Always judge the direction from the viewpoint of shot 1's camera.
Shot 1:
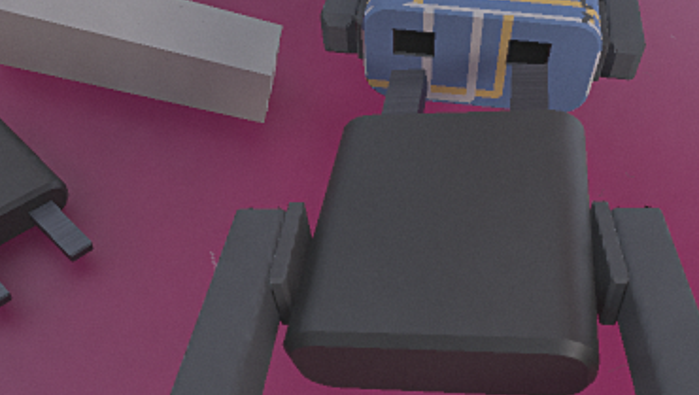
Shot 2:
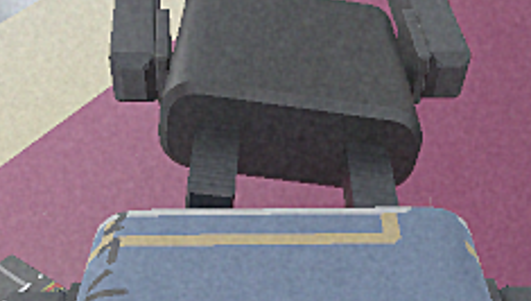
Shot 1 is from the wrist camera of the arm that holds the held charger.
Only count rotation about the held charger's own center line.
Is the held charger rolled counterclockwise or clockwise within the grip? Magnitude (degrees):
counterclockwise, 7 degrees

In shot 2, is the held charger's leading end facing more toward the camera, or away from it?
toward
